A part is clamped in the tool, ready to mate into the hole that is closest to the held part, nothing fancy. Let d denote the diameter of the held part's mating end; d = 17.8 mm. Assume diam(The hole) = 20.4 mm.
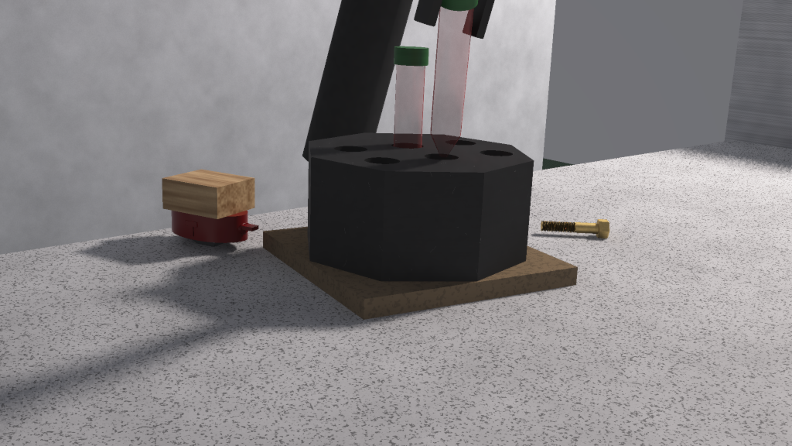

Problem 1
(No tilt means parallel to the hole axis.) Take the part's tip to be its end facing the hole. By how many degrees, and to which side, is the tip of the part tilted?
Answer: 1.6° to the left

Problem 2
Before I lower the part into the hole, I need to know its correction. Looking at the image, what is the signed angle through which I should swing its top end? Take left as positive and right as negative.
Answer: 1.6°

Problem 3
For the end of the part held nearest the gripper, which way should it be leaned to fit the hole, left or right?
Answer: left

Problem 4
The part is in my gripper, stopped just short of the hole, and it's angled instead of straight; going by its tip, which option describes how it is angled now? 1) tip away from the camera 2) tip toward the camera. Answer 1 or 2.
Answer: 1

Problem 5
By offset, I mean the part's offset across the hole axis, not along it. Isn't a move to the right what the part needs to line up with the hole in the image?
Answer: No
